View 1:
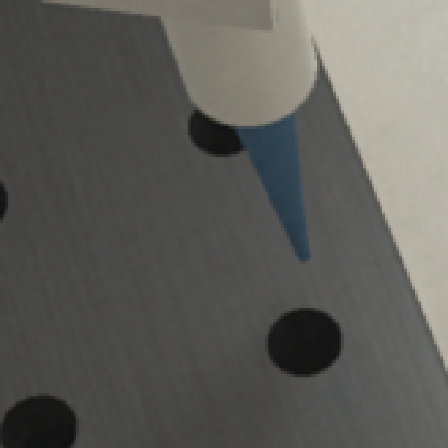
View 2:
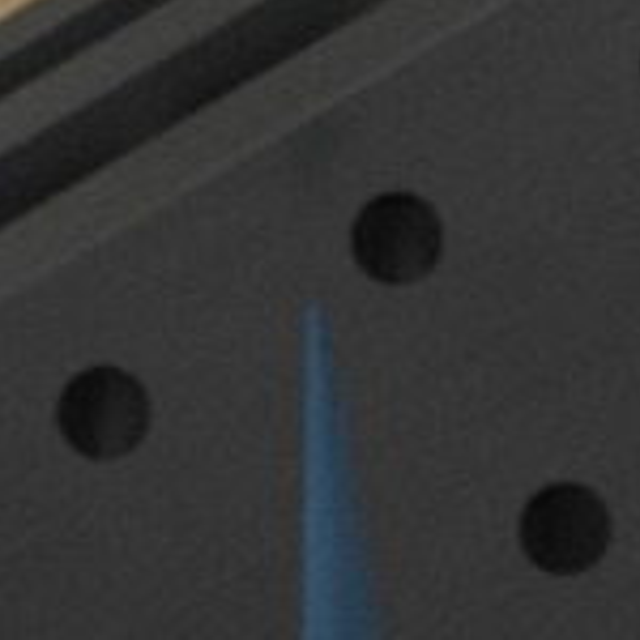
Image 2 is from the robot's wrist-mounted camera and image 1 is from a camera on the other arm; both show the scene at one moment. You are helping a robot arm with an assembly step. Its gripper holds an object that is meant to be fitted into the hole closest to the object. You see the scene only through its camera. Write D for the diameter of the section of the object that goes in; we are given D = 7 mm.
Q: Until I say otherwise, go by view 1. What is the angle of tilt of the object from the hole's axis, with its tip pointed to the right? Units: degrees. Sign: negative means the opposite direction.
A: 1

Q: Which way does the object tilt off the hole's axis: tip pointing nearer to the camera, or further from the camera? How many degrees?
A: Further, 2°

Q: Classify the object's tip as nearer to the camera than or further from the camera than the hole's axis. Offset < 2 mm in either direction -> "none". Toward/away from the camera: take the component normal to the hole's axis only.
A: Further

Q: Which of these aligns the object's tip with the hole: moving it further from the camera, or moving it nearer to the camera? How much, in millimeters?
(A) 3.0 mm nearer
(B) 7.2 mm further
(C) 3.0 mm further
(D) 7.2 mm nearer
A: D

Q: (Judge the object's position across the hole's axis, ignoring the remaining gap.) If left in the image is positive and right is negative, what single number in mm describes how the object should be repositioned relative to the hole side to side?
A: +2.3 mm

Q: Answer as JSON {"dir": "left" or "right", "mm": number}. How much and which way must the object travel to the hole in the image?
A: {"dir": "left", "mm": 2.3}

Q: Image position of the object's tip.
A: x=303, y=256

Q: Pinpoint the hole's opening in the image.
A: x=304, y=341

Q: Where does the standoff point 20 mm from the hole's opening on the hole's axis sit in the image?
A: x=278, y=249

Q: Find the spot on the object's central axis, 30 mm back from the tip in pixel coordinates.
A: x=258, y=99

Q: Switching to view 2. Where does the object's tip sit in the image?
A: x=317, y=313

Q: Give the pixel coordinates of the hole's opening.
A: x=397, y=238

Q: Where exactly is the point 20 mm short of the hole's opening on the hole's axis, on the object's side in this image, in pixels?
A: x=423, y=483

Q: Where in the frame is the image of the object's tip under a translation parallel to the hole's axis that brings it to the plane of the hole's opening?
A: x=315, y=249

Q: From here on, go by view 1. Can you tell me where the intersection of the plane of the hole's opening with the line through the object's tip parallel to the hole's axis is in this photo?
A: x=310, y=283
